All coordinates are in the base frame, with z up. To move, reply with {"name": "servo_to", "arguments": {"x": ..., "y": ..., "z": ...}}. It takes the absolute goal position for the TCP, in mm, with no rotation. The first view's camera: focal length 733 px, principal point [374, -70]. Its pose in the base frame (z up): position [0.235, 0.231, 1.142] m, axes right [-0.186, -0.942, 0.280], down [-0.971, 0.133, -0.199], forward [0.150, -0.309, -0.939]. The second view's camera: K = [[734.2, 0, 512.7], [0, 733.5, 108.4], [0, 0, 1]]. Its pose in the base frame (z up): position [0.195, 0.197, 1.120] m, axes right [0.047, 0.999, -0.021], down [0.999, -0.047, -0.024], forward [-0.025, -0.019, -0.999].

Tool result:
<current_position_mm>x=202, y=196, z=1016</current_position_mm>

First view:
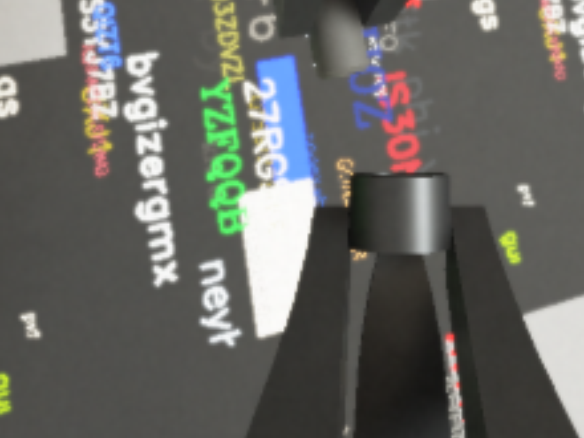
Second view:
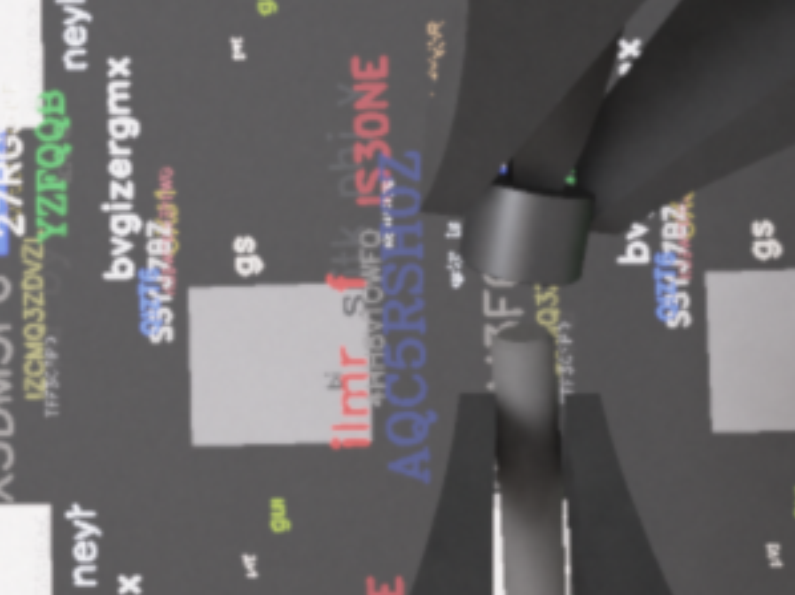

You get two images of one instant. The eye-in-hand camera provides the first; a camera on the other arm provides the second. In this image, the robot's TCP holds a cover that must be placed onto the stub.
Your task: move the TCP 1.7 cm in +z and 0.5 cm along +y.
{"name": "servo_to", "arguments": {"x": 202, "y": 201, "z": 1033}}
